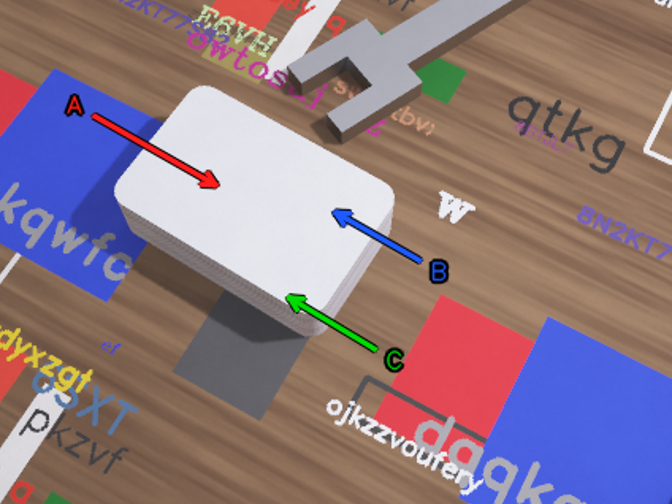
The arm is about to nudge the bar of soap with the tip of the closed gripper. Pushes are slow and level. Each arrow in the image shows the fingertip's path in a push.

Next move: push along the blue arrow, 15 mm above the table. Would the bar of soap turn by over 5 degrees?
Yes

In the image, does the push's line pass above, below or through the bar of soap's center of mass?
Above it

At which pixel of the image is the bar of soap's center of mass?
[256, 209]

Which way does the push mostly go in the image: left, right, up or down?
left

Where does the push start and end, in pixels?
From [419, 260] to [335, 212]
